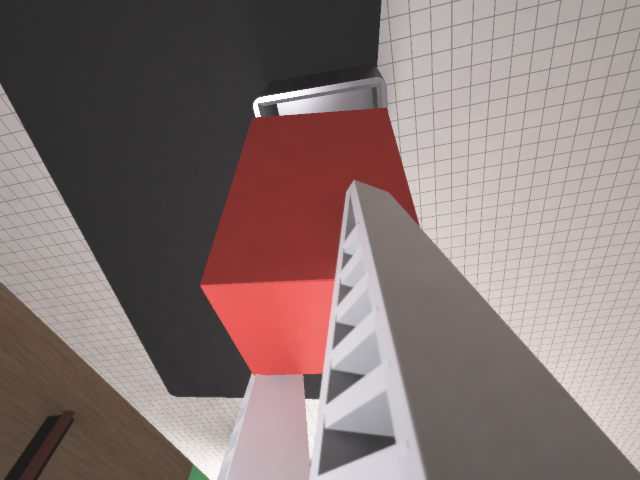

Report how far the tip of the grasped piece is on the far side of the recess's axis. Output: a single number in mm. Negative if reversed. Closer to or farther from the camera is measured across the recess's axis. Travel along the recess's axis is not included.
-3.2
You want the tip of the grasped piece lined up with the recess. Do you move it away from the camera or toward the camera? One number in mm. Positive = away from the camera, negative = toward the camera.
3.2
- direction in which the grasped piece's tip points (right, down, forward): [0.00, -0.73, 0.68]
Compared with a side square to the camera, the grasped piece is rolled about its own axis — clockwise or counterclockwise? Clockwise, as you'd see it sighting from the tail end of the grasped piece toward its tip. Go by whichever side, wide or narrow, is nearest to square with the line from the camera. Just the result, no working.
counterclockwise
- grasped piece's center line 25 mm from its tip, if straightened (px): (322, 197)
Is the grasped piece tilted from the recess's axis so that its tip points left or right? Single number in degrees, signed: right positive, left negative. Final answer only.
-2
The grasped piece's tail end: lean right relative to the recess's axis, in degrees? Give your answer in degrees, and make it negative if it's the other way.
2
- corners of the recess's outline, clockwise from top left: (262, 107), (376, 87), (384, 192), (288, 205)
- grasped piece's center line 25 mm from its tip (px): (324, 208)
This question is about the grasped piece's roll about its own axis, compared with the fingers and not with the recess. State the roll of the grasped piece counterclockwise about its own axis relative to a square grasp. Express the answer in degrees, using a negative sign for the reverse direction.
28
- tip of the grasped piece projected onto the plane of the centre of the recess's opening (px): (325, 146)
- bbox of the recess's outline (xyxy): [262, 87, 384, 205]
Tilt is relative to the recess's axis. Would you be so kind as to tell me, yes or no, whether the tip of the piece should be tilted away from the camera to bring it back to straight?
Yes
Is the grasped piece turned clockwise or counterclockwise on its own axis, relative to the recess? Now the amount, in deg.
5 degrees clockwise
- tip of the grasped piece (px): (324, 168)
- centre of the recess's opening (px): (327, 153)
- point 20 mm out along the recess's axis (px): (326, 170)
